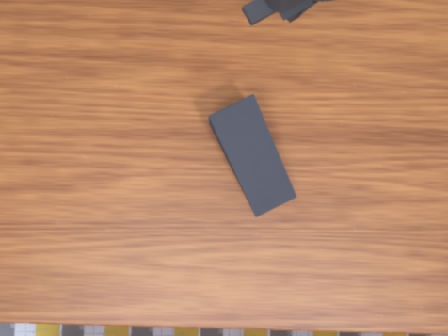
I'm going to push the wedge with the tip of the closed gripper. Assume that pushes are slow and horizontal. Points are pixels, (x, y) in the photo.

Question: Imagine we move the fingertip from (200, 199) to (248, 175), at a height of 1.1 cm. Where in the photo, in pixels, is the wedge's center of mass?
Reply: (246, 145)

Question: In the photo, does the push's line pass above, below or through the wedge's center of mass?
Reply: Below it

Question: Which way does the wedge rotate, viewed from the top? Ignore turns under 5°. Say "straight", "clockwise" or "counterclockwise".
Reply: counterclockwise
